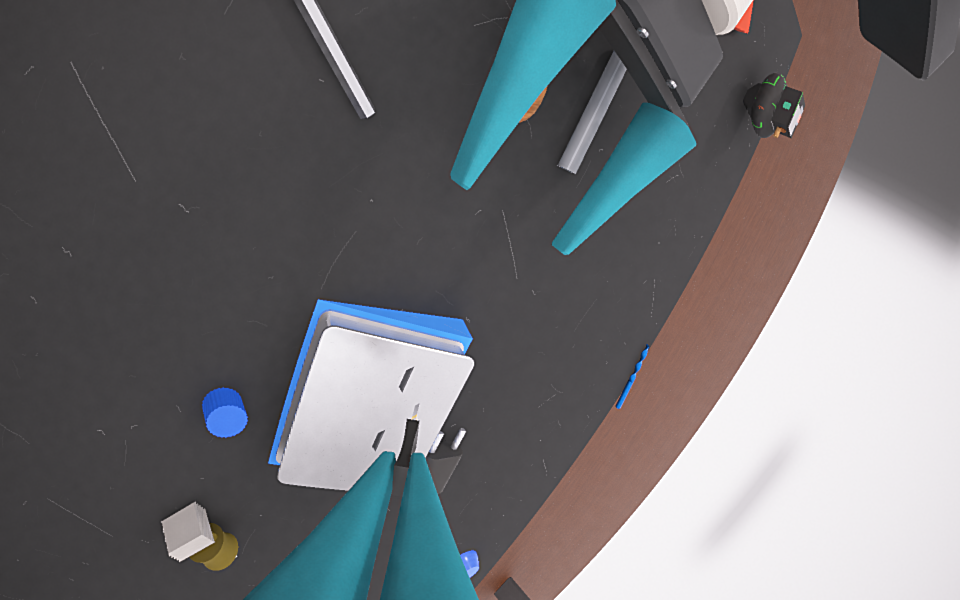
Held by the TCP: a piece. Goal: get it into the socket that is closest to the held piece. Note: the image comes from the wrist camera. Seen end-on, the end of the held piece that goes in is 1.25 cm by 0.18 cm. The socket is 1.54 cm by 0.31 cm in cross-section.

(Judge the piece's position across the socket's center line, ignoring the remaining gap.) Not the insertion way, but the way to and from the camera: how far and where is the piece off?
1.1 mm too close to the camera
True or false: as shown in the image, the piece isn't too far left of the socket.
False
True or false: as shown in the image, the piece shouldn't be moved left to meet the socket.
True
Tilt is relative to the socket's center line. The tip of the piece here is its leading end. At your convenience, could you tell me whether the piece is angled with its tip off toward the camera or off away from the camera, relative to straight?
Away
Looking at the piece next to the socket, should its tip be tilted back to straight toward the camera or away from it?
Its tip should be tilted back toward the camera.
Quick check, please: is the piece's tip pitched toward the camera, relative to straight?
No
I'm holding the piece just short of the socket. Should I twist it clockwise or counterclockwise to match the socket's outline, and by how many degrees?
Clockwise, 16 degrees.
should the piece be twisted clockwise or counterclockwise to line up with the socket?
clockwise
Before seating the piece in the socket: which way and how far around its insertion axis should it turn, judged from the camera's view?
clockwise 16°
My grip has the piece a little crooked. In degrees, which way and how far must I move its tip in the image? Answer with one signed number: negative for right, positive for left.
19°
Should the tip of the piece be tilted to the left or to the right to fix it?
The tip should be tilted to the left.
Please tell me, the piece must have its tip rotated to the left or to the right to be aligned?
To the left.
